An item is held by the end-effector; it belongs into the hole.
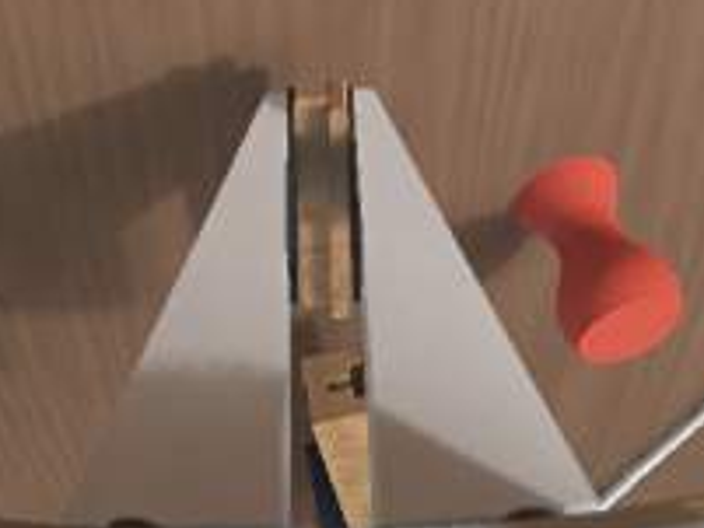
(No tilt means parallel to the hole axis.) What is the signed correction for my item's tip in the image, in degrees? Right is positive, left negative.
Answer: 7°
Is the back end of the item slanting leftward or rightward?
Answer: It slants rightward.
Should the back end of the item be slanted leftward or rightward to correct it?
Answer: It should be slanted leftward.
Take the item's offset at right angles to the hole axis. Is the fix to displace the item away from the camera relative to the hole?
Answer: No
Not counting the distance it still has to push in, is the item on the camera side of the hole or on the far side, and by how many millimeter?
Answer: On the far side, 2 mm.
